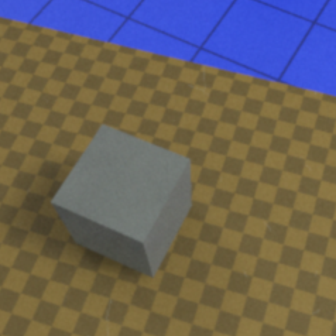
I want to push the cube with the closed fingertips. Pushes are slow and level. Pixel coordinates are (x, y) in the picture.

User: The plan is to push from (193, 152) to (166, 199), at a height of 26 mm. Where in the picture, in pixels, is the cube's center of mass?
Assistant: (128, 204)

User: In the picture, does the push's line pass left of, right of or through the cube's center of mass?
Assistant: Right of it

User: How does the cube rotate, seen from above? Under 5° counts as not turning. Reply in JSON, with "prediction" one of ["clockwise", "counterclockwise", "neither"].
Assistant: {"prediction": "clockwise"}
